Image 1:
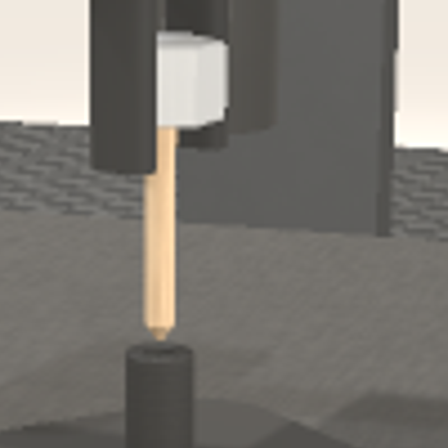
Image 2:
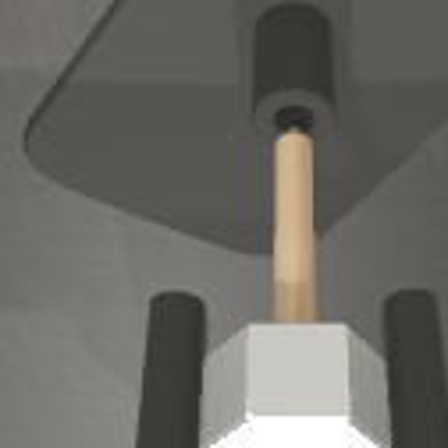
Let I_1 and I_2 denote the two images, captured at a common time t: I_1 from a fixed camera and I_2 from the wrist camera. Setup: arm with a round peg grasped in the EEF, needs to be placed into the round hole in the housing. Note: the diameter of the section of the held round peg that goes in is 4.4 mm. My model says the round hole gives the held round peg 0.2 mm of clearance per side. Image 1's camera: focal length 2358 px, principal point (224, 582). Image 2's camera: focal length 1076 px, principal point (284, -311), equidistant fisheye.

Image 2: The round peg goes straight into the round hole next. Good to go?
Yes. It's lined up and straight, so push it straight in.
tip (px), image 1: (159, 340)
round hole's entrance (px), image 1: (159, 350)
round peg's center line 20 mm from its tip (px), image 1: (160, 210)
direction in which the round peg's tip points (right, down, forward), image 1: [-0.02, 0.94, 0.35]
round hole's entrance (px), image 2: (293, 120)
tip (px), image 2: (293, 129)
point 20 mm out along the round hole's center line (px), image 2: (295, 246)
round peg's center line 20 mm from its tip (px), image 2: (294, 257)
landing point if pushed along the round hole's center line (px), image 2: (293, 120)
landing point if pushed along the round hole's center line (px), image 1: (159, 350)
